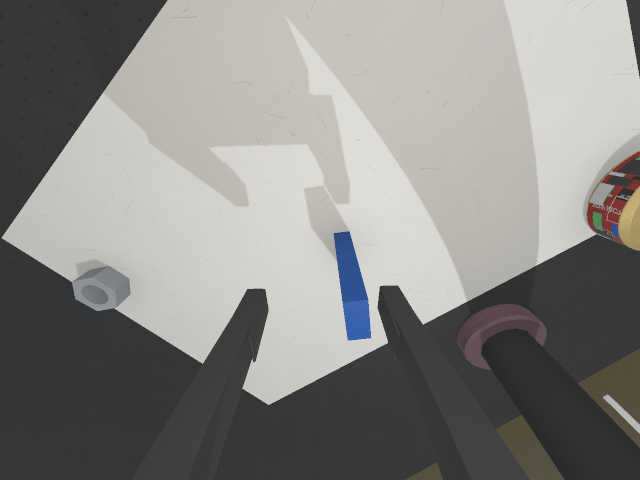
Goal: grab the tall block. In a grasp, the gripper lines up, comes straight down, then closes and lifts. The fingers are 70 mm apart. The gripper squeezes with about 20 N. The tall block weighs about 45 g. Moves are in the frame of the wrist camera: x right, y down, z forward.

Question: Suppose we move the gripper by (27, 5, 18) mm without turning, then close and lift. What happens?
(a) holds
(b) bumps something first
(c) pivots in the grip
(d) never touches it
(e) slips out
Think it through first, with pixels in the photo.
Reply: Open fingertips: (310, 300) and (410, 298)
Their height above the table: 77 mm
Way in: clear.
The fingers overlap it by 20 mm from their tips.
Width at the pads: 17 mm
Once gripped, the pads press on it head-on.
Weight: about 45 g
Center of mass: (348, 275), 0 mm horizontally from the middle of where it's gripped
The pads can hold that.
Answer: a

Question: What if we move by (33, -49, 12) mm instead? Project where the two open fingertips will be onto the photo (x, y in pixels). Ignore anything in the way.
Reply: (320, 223) and (423, 220)

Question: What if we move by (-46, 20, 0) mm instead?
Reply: (193, 331) and (304, 328)

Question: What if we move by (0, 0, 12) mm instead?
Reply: (271, 295) and (374, 292)

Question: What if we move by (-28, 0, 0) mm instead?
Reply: (222, 299) and (334, 296)
